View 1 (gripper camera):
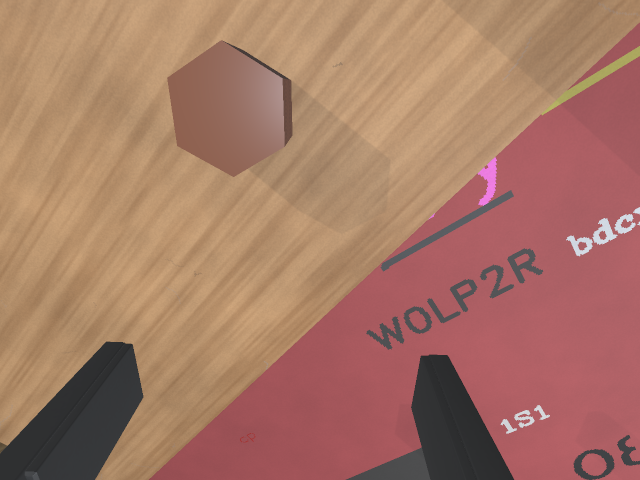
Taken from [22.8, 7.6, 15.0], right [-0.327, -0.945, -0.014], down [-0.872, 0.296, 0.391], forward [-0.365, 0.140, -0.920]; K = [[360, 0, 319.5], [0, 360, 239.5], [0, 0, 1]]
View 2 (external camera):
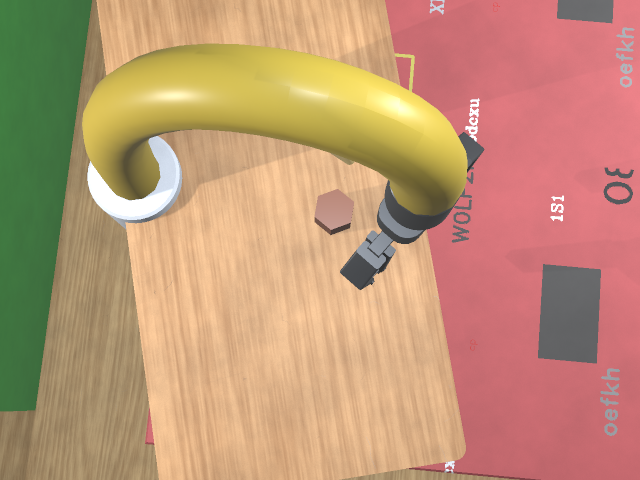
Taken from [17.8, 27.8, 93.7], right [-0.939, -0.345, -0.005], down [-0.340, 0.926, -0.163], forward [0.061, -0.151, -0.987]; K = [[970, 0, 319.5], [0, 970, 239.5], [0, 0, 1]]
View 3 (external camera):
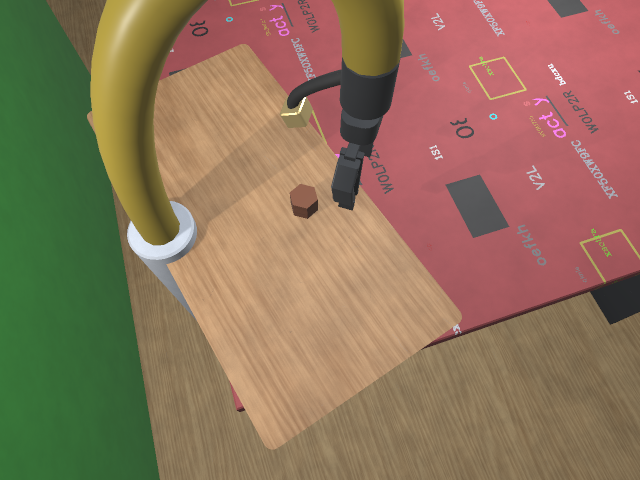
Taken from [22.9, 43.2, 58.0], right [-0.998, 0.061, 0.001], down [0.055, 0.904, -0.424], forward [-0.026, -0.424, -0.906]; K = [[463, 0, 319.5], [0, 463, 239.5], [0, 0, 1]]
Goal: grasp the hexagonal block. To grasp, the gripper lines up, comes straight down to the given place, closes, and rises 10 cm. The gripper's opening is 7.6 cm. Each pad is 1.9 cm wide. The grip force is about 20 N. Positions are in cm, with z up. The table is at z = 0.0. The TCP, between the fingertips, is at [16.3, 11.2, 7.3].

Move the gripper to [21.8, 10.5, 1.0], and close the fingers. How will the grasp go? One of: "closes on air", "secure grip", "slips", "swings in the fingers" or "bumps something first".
secure grip
